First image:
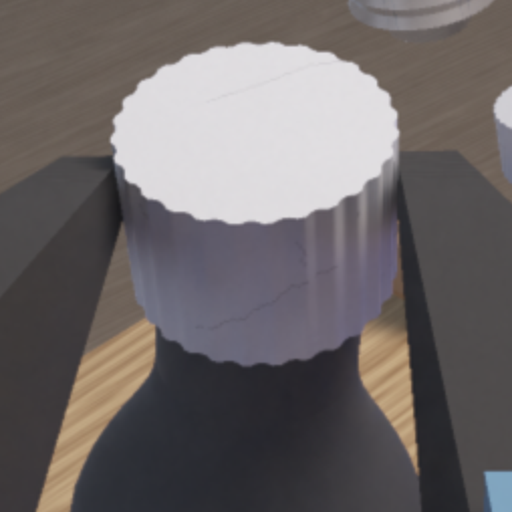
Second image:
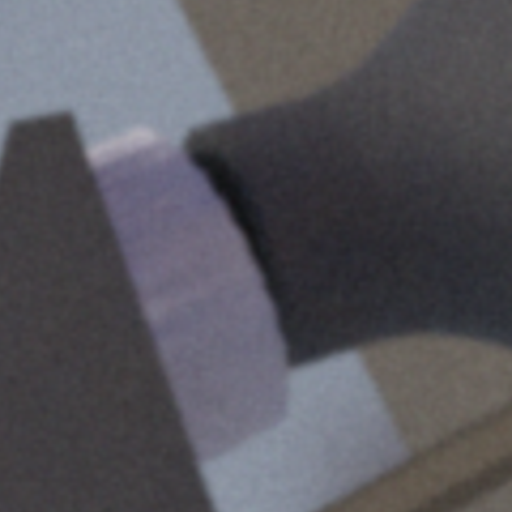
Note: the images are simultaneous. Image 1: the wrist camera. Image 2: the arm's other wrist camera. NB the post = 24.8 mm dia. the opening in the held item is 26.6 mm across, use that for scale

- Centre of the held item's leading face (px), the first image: (265, 266)
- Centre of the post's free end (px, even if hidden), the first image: (261, 276)
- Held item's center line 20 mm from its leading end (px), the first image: (255, 132)
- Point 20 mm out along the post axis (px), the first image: (268, 135)
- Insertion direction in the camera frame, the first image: [-0.09, 0.82, 0.57]
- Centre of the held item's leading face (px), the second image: (202, 275)
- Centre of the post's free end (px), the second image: (226, 251)
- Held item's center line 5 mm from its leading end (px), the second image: (156, 297)
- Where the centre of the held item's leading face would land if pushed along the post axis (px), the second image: (239, 264)
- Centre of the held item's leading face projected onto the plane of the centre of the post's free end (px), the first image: (263, 293)
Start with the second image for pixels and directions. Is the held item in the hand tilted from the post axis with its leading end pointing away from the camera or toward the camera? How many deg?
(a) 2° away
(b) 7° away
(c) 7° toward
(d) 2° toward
a
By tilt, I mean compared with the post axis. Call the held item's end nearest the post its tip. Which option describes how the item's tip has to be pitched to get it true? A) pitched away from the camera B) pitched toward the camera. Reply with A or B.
B
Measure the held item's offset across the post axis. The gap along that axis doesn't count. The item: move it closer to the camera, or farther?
Farther
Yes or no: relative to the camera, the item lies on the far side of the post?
No
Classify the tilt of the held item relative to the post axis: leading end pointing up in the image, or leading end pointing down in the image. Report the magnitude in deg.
Up, 8°
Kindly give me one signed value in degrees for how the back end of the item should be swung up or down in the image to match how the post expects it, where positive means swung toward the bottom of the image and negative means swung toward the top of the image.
-8°
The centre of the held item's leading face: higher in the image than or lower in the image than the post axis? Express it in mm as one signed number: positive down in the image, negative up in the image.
+2
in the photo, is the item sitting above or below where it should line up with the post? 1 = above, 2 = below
2
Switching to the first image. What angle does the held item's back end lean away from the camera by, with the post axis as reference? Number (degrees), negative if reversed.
-6
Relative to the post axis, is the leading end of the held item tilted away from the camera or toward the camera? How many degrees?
Away, 6°
